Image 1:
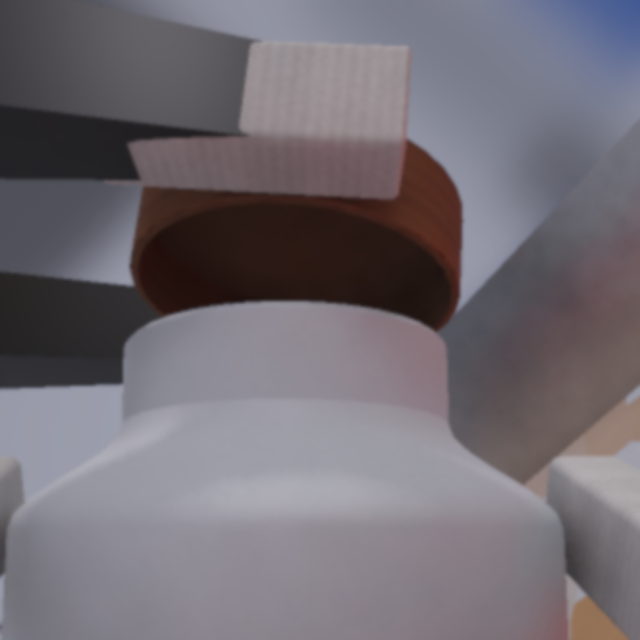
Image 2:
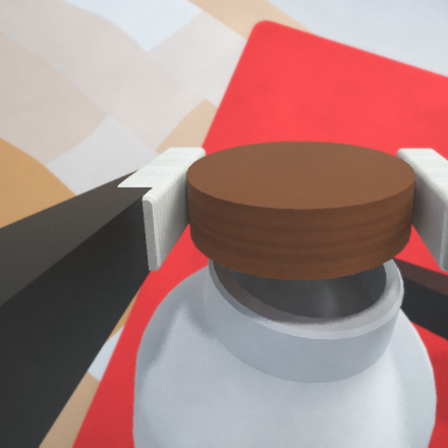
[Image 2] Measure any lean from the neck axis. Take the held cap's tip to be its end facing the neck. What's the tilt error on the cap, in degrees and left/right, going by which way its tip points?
9° right

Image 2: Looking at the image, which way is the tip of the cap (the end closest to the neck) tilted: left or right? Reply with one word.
right

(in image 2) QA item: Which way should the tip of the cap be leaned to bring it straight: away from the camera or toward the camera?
The tip should be leaned 4° away from the camera.

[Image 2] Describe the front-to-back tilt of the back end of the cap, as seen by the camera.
Leaning away from the camera

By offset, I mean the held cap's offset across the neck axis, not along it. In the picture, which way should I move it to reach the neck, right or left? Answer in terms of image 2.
right

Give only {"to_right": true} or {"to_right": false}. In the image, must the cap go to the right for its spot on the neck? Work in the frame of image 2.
{"to_right": true}

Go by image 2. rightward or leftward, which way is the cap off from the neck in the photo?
leftward

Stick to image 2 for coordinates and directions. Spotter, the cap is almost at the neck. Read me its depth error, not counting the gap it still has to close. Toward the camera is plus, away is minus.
-0.8 mm
